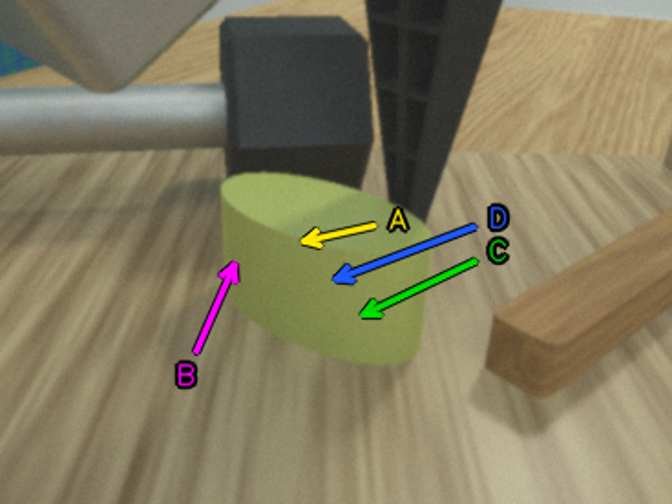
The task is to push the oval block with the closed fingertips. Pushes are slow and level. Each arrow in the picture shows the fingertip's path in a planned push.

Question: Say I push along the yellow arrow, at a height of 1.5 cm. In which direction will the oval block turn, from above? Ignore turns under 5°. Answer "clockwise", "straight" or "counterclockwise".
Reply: counterclockwise
